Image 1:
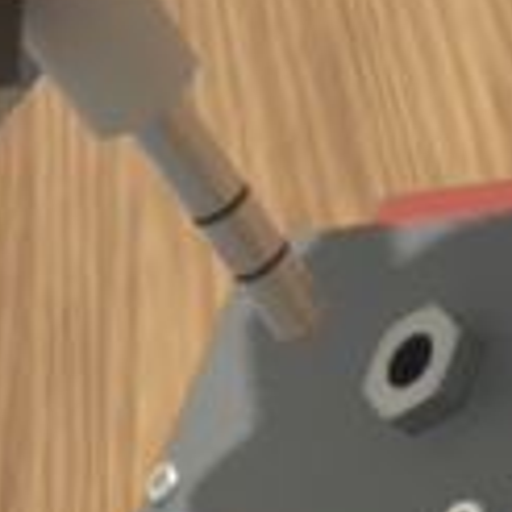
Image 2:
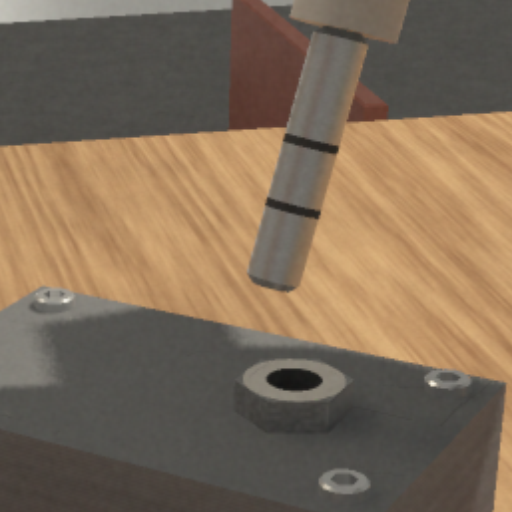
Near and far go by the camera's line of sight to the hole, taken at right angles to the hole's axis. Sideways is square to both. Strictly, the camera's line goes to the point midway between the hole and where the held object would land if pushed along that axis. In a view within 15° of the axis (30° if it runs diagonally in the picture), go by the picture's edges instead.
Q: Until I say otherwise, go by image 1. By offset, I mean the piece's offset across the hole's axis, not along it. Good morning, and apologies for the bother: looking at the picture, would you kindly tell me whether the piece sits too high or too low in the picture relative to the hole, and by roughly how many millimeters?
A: Too low, by 2.5 mm

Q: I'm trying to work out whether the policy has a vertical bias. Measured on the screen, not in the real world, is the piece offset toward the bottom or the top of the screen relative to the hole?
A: Bottom

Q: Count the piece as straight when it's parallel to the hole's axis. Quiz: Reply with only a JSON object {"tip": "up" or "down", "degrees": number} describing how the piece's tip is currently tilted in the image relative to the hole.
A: {"tip": "down", "degrees": 20}

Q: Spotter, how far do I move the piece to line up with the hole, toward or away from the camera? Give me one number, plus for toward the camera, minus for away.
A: +2.0 mm

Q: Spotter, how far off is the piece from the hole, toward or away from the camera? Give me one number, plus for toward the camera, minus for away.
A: -2.0 mm

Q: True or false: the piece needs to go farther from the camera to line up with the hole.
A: False
